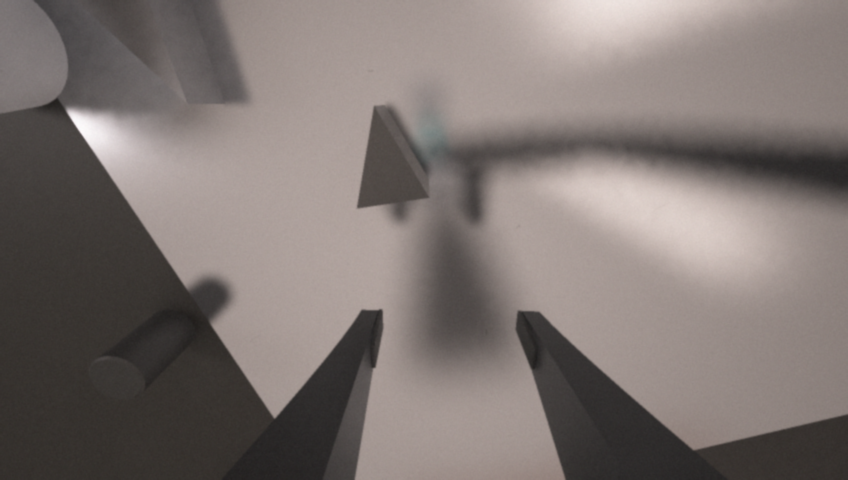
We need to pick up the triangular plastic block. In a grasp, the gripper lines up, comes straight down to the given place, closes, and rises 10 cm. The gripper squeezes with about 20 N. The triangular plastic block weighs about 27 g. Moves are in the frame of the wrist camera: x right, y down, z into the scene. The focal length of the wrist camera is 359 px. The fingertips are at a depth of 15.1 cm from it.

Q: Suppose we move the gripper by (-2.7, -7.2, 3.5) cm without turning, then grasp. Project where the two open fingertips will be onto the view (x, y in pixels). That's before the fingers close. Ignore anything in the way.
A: (338, 164) and (446, 165)

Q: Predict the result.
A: It's held firmly, and lifts cleanly.

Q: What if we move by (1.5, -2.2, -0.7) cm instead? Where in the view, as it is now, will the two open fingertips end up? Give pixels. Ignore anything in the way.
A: (419, 266) and (558, 267)

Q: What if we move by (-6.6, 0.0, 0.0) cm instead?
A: (227, 318) and (359, 319)
